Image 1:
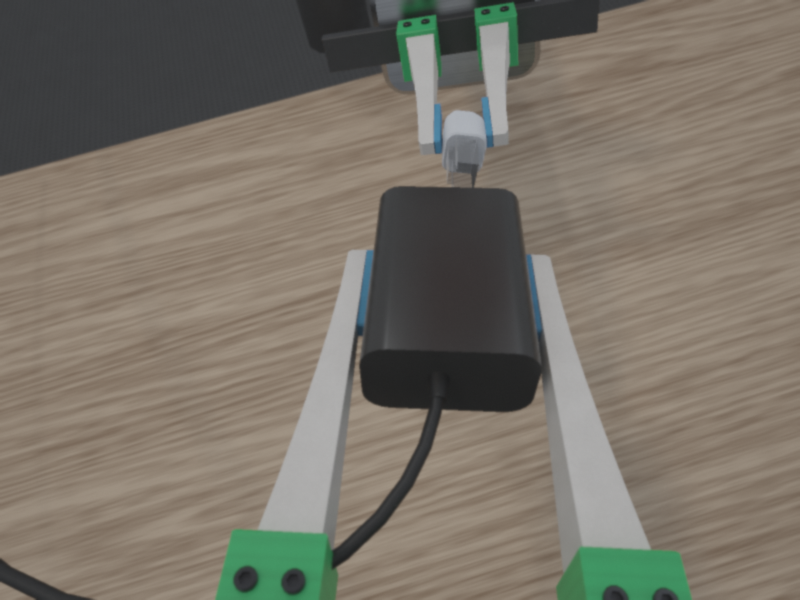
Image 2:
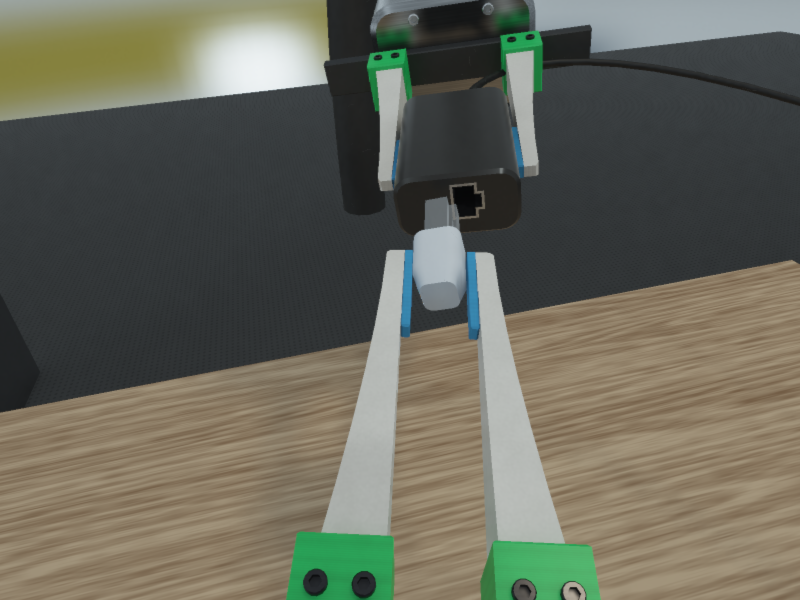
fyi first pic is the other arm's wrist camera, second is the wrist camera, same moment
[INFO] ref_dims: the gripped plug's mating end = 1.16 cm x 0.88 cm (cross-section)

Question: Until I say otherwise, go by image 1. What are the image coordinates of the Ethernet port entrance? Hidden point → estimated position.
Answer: (440, 212)
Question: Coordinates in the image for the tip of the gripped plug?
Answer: (465, 179)
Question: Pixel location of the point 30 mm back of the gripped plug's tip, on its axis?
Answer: (462, 132)
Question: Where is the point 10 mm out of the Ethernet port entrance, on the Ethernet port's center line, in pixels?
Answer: (440, 192)
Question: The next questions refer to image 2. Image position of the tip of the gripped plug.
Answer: (439, 212)
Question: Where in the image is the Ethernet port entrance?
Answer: (464, 201)
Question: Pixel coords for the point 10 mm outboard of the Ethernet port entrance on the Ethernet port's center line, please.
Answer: (465, 219)
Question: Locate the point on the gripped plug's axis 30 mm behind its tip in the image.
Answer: (439, 282)
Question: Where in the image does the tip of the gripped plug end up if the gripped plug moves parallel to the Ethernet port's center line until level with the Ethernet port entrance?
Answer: (440, 192)
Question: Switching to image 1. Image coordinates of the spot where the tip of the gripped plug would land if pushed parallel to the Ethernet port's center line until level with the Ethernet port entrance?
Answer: (466, 201)
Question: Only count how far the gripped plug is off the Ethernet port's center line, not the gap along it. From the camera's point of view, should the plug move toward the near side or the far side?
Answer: Toward the far side.
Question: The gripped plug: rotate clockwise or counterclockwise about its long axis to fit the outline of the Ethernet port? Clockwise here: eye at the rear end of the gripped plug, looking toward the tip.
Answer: Clockwise
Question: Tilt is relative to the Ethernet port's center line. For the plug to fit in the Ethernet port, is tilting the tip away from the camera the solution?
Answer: Yes
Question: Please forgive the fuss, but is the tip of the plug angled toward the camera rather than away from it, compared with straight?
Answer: Yes
